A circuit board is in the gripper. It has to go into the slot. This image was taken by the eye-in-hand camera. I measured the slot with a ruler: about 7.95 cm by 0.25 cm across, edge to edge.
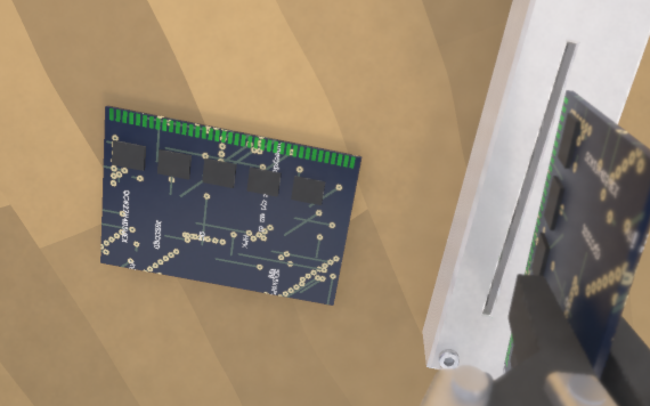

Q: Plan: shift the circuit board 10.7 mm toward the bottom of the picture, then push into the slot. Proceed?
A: Not yet. That move goes the wrong way. Swing the circuit board's back end 8 degrees to the right and 5 degrees toward the top of the picture, pivoting on its leading end. Turn it 7 degrees clockwise, as seen from its back end. Move the circuit board 10.7 mm toward the top of the picture. Then slide it straight in.

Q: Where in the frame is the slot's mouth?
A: (525, 190)

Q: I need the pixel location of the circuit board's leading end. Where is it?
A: (534, 243)

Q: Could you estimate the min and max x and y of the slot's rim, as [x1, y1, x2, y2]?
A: [483, 45, 576, 313]

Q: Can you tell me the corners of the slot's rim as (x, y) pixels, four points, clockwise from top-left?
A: (566, 45), (576, 47), (491, 313), (483, 311)

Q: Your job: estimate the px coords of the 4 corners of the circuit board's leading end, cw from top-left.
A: (564, 97), (571, 98), (510, 358), (505, 357)

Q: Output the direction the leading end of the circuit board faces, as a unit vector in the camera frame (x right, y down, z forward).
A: [0.14, -0.37, 0.92]

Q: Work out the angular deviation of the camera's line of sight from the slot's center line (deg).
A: 23 degrees

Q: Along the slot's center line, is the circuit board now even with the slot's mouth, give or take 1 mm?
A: no

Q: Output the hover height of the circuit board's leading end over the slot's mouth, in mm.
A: 11.8 mm

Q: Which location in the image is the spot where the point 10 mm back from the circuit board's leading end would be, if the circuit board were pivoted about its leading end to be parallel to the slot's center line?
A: (546, 260)

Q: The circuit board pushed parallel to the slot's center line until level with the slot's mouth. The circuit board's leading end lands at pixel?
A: (521, 227)
